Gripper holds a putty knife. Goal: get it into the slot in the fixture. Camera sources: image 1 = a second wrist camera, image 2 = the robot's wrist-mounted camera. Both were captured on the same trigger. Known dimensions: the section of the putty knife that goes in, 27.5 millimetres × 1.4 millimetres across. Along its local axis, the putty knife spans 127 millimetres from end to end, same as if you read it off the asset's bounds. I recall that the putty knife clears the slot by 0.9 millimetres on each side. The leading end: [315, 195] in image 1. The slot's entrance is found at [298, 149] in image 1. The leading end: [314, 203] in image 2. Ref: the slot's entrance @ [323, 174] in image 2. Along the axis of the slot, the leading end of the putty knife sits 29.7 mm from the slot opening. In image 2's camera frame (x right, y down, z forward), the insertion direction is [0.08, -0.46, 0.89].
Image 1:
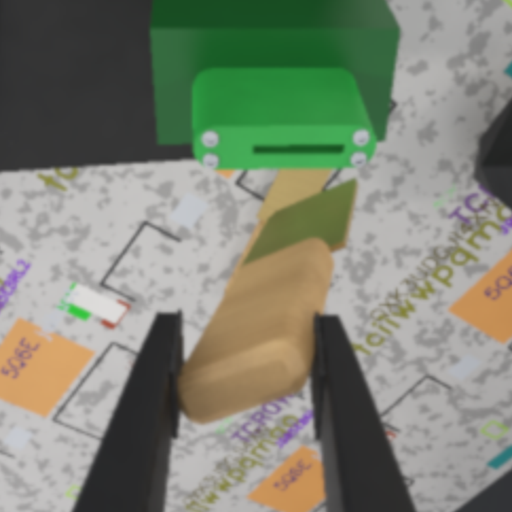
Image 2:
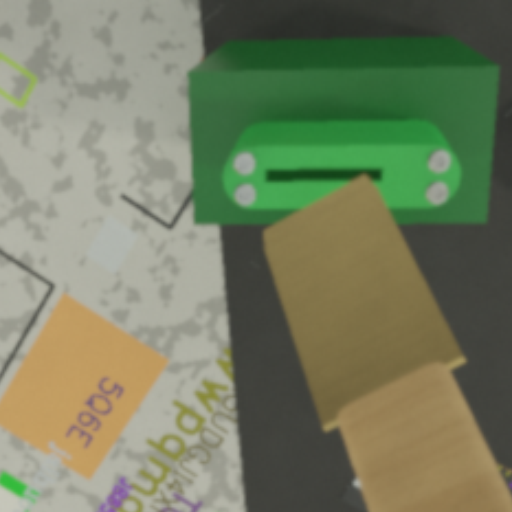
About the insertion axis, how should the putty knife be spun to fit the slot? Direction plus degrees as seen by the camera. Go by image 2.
CW 27.3°
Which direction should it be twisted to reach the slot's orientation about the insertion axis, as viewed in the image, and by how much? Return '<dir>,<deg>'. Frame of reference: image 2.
clockwise,27.3
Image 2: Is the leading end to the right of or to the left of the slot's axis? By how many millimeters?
left, 1.7 mm
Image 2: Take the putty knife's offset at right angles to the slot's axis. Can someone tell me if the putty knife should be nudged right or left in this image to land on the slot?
It should be nudged right.
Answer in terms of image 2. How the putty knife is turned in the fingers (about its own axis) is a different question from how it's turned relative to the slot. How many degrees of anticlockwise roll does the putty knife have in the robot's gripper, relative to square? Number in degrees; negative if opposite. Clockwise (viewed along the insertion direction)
26.3
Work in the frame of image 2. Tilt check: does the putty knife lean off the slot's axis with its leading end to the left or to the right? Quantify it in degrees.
left, 13.3°
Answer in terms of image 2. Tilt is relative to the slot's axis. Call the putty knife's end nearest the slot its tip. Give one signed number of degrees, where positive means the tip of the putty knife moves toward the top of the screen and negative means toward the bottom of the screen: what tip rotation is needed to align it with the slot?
-17.1
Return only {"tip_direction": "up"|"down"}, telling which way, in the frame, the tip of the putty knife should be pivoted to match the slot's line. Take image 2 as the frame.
{"tip_direction": "down"}
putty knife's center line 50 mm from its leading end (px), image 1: [295, 243]
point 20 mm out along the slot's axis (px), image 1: [305, 181]
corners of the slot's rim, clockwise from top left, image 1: [253, 145], [344, 144], [343, 153], [252, 154]
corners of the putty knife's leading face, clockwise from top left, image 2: [265, 229], [363, 175], [364, 177], [266, 232]
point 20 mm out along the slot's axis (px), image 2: [322, 190]
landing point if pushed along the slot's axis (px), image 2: [316, 179]
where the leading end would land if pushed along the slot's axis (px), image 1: [304, 146]
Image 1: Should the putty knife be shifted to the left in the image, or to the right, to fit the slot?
It should be shifted to the left.
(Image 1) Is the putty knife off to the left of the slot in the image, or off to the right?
It's off to the right.
